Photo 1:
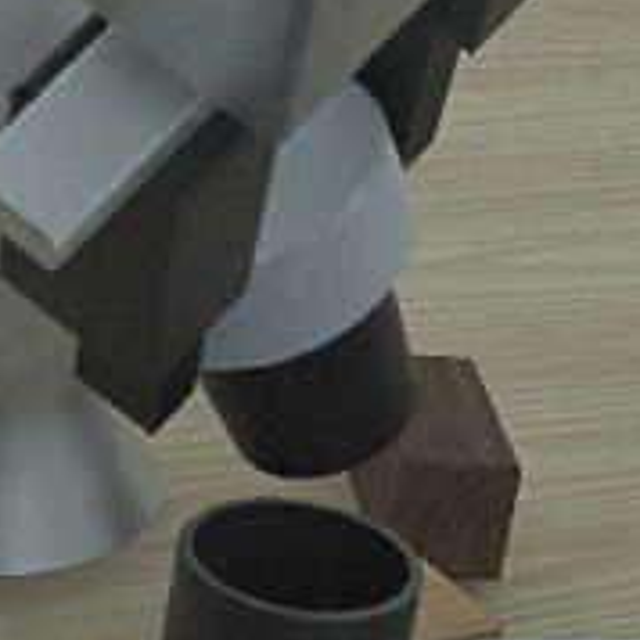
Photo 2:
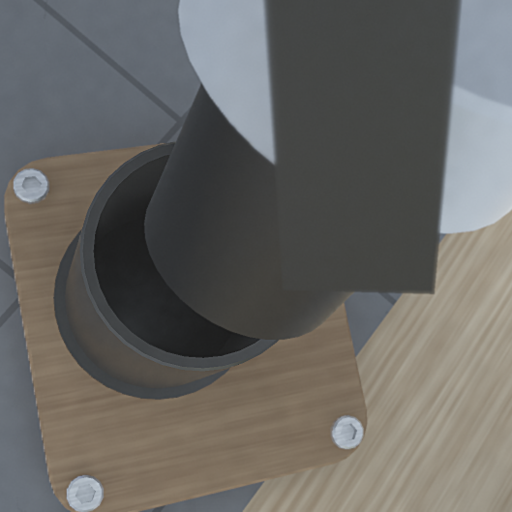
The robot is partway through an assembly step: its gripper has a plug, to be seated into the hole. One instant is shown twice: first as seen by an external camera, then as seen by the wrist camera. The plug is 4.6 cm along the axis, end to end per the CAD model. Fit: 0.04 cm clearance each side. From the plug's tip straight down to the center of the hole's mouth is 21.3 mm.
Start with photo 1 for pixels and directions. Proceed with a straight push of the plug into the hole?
No. Swing the plug's top 22° right and 23° away from the camera, pivoting on its tip. Move the plug 0.0005 m right and 0.0042 m toward the camera. Then slide it straight in.
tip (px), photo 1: (324, 405)
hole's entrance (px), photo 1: (301, 555)
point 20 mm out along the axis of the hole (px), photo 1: (323, 428)
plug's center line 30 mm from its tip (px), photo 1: (262, 253)
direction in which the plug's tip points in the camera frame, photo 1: [0.30, 0.68, 0.67]
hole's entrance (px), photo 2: (201, 252)
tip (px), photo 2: (245, 251)
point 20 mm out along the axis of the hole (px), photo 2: (228, 224)
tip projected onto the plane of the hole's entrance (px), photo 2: (214, 278)
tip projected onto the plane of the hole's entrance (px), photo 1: (300, 541)

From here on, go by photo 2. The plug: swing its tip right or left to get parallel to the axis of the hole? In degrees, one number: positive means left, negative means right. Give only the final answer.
-13

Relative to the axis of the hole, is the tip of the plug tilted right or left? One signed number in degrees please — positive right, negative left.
-13

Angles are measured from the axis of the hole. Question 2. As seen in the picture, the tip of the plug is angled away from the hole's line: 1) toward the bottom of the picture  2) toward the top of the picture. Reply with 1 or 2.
1

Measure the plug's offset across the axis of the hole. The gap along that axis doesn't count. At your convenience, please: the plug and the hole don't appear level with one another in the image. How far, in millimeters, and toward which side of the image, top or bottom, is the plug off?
Toward the bottom, 3.7 mm

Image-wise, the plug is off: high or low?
Low
